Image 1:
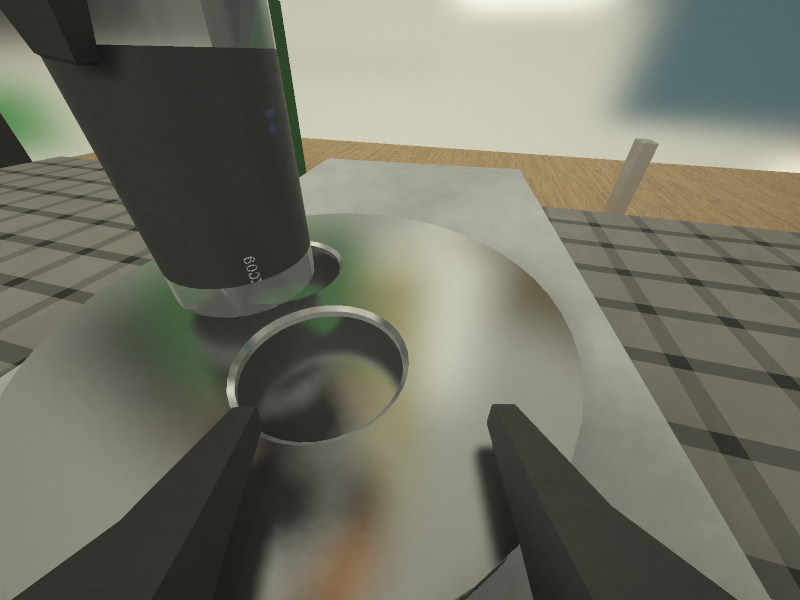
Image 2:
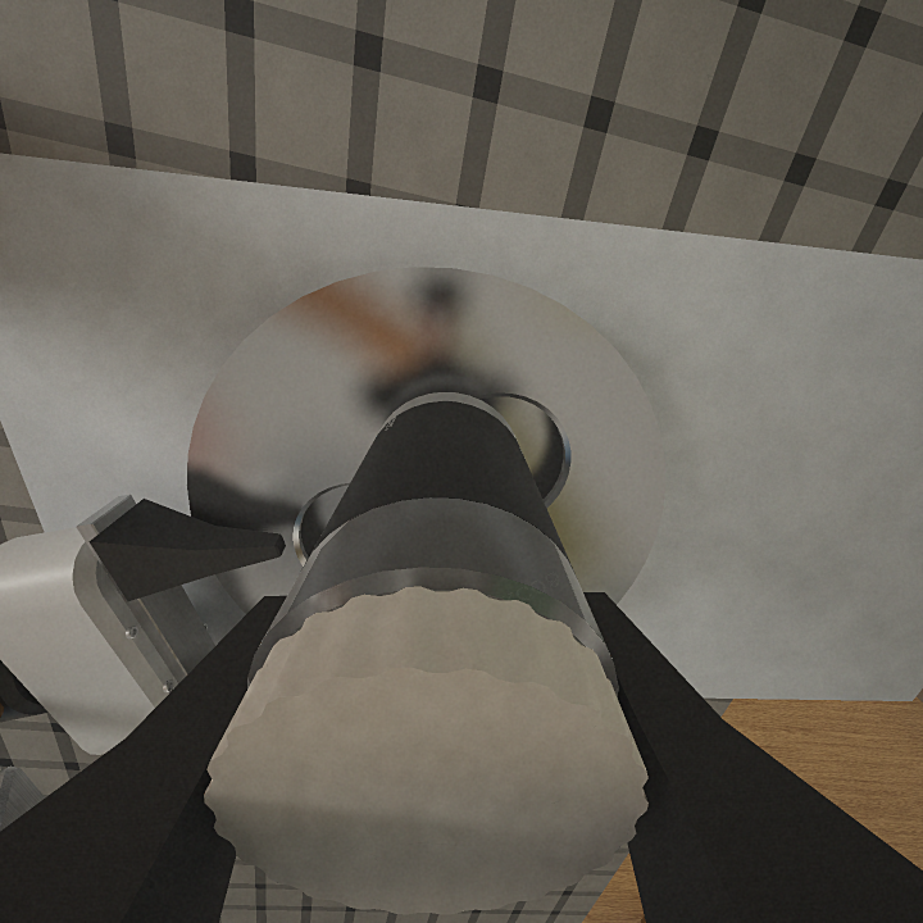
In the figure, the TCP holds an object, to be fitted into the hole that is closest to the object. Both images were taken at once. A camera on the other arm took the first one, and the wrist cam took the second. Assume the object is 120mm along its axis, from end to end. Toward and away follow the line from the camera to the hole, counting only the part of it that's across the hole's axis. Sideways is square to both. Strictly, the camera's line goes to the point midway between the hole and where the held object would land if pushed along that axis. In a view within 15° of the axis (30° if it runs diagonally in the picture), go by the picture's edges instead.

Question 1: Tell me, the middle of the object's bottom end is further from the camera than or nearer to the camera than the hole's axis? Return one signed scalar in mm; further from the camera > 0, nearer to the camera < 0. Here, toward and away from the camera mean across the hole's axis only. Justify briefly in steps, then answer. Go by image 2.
Image 2: leading end at (446, 462), hole at (497, 466)
Image 1: leading end at (250, 277), hole at (282, 267)
Let g be the gap along the axis, d the offset away from image 2's camera, and s the offset to the right in image 2
s ≈ -21.7 mm
In image 2 it looks -8.4 mm out along the axis: 0.43 g + 0.89 d + 0.13 s = -8.4
In image 1 it looks -1.9 mm out along the axis: 0.87 g - 0.14 d + 0.47 s = -1.9
Solving: g = 7.9 mm, d = -10.1 mm
So: -10.1
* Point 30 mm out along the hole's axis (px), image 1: (270, 215)
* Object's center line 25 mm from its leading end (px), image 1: (233, 229)
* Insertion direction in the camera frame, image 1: [-0.01, 0.80, 0.60]
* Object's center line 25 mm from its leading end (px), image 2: (445, 490)
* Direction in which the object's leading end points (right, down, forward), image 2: [-0.01, -0.40, 0.92]
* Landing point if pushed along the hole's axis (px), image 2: (446, 455)
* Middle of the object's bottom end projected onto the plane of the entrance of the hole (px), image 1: (254, 290)
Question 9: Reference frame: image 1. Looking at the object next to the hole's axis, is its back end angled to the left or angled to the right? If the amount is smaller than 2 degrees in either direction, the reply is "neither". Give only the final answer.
neither
